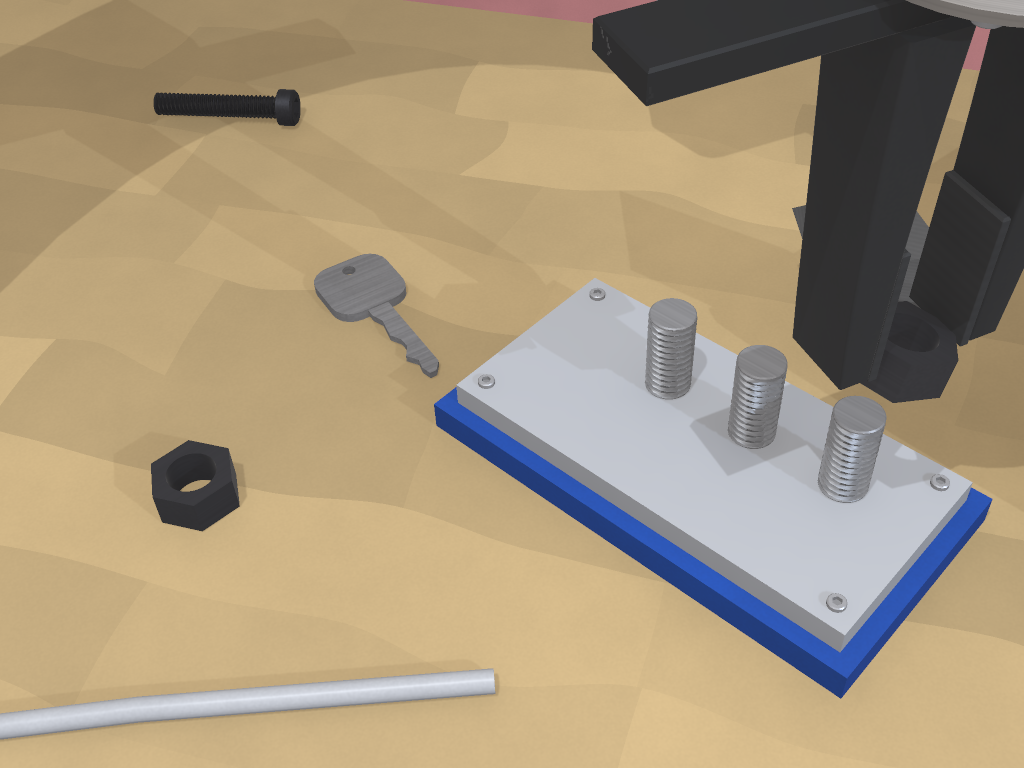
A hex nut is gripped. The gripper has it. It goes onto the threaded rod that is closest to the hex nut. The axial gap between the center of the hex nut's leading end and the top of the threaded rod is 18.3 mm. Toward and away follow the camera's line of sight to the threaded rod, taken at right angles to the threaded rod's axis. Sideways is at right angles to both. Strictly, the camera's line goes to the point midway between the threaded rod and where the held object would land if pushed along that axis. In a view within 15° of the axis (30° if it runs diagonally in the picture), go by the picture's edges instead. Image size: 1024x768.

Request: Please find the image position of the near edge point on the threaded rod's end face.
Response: (855,431)
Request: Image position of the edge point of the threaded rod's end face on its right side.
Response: (886,419)
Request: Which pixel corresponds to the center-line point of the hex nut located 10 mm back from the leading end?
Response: (908,332)
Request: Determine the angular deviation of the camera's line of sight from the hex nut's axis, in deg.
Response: 56°
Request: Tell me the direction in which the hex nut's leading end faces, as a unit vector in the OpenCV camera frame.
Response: [-0.15, 0.75, 0.64]
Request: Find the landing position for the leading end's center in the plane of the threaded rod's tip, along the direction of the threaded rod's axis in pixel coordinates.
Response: (875,430)
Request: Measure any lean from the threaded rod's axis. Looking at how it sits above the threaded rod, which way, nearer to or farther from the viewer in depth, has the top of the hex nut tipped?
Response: Away from the viewer
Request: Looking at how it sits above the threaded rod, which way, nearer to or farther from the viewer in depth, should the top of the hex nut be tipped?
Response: Toward the viewer
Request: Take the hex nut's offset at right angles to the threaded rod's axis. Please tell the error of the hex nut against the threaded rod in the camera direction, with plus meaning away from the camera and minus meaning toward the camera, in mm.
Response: -4 mm
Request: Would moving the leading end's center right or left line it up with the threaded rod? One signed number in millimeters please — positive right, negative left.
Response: -4
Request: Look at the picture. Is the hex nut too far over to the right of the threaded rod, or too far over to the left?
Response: right
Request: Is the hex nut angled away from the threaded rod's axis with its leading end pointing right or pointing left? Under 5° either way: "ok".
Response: left
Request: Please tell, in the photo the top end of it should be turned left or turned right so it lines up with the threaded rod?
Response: left
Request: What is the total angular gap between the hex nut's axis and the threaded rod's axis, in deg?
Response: 11°
